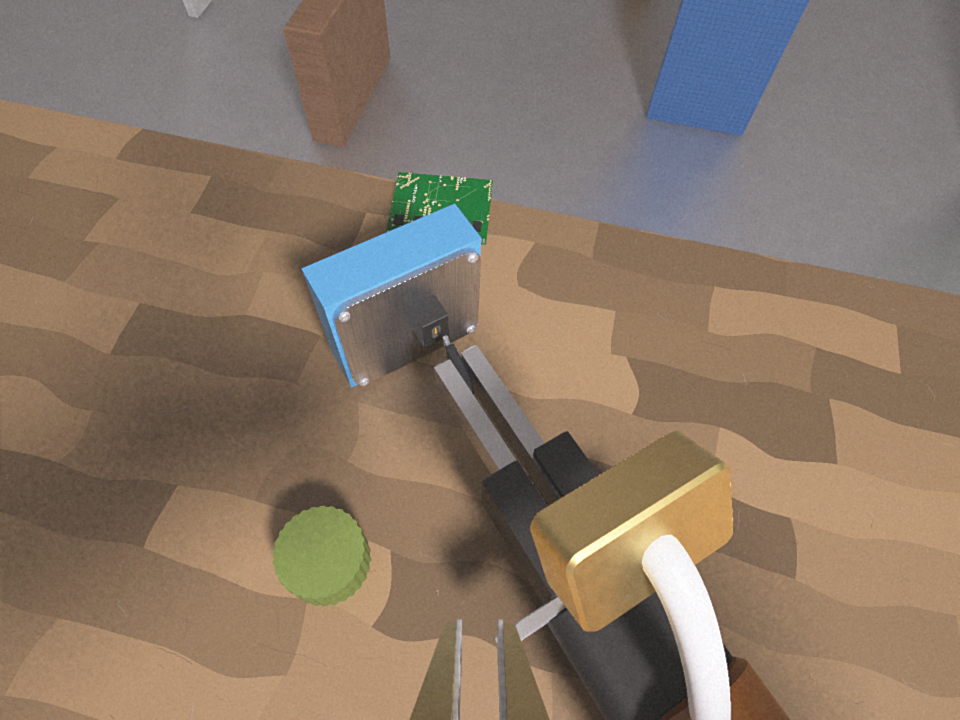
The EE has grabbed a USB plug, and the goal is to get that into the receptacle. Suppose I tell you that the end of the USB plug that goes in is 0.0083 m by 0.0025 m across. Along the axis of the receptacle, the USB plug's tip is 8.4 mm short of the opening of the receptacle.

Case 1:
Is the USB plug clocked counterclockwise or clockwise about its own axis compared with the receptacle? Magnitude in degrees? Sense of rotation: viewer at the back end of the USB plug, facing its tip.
Unclear from this view: somewhere between 6 deg clockwise and 24 deg counterclockwise. A closer look or another angle would help.
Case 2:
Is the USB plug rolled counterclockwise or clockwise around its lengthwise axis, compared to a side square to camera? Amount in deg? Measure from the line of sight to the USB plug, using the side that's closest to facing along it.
Unclear from this view: somewhere between 33 deg clockwise and 2 deg clockwise. I'd look again from closer, or from another side.
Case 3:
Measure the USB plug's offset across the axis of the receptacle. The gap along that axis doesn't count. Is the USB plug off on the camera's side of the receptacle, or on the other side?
the camera's side
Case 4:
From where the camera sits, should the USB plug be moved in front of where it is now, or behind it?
behind
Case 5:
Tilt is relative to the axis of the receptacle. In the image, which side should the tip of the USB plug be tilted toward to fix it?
Left
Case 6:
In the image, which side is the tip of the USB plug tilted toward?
Right
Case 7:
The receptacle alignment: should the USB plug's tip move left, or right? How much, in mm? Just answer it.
2 mm left
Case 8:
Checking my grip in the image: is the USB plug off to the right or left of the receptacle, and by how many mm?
Right, 2 mm
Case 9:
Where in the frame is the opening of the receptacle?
(436, 331)
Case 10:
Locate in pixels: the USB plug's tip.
(445, 339)
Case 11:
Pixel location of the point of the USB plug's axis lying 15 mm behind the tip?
(455, 362)
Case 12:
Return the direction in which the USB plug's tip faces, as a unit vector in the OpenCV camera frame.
[-0.39, -0.81, 0.44]
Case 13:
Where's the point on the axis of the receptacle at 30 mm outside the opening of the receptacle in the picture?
(464, 373)
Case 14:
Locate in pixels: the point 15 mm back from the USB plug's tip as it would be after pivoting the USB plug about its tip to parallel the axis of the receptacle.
(459, 360)
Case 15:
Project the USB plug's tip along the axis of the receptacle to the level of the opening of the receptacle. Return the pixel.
(437, 328)
